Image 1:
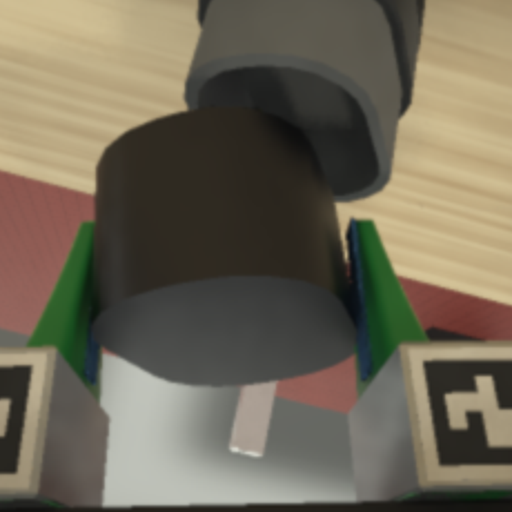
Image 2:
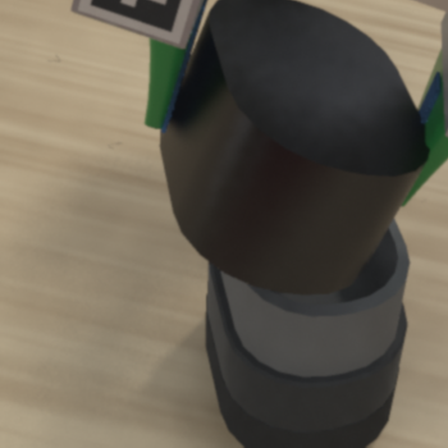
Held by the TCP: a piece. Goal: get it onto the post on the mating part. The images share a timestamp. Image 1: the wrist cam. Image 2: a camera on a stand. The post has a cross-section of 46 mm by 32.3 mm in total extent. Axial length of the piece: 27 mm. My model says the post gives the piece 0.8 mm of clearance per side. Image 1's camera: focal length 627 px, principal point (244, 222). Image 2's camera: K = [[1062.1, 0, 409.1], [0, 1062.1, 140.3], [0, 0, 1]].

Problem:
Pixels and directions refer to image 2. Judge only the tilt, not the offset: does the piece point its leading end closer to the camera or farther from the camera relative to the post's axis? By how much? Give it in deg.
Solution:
Closer, 5 deg
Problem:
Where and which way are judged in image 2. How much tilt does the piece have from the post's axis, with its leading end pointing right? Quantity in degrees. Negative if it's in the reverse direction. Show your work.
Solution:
Leading end at (262, 193)
20 mm back along its center line: (304, 108)
If it were straight, that would be at (268, 106)
The difference has a component of 35.4 px right
At about 5.89 px/mm, that's 35.4 / 5.89 = 6.0 mm
Its rear end leans asin(6.0 / 20) = 17° that way, so its leading end points left
Answer: -17
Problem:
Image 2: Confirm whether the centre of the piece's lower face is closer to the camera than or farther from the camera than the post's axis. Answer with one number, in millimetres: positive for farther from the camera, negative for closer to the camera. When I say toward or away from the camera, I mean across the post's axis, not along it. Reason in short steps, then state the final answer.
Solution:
Image 2: leading end at (262, 193), post at (313, 224)
Image 1: leading end at (224, 197), post at (291, 141)
Let g be the gap along the axis, d the offset away from image 2's camera, and s the offset to the right in image 2
s ≈ -10.0 mm
In image 2 it looks 4.6 mm out along the axis: 0.72 g + 0.69 d + 0.02 s = 4.6
In image 1 it looks 12.1 mm out along the axis: 0.86 g - 0.52 d - 0.04 s = 12.1
Solving: g = 10.9 mm, d = -4.4 mm
Answer: -4.4
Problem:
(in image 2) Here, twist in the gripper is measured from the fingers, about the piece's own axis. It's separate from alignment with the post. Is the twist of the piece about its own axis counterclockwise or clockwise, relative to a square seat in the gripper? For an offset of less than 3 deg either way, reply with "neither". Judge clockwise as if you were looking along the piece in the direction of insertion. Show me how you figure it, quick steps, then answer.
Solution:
Across its leading end, its midline runs from (165, 179) to (350, 207)
Square in the fingers, that would run from (166, 158) to (353, 228)
So it's rolled about 19° counterclockwise
Answer: Counterclockwise
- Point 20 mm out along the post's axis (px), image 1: (269, 244)
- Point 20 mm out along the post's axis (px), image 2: (322, 145)
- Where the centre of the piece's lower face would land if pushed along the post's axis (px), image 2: (259, 236)
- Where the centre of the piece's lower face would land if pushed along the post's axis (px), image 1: (237, 145)
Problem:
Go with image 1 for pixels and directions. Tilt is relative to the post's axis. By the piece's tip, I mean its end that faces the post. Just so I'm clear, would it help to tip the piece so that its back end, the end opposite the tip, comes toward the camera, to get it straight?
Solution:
No
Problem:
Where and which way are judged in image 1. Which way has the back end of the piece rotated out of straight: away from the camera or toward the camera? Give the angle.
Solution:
Toward the camera, 8°
